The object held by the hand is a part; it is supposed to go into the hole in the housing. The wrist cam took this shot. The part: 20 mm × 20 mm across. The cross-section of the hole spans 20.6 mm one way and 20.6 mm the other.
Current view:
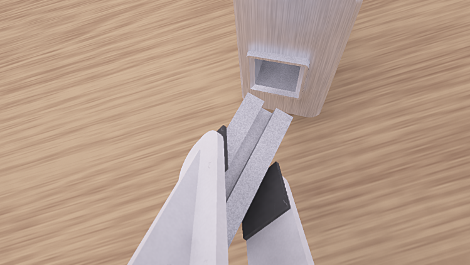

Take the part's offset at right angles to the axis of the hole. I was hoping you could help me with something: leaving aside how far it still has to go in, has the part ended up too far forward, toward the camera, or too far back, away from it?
forward
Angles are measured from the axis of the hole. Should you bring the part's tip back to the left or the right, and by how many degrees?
The left, 11°
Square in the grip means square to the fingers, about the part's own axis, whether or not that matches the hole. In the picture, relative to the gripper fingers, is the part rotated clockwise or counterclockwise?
It's rotated counterclockwise.
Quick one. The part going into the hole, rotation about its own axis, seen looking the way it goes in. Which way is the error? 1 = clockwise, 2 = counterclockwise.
1
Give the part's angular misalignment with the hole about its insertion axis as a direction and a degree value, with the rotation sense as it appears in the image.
clockwise 16 deg
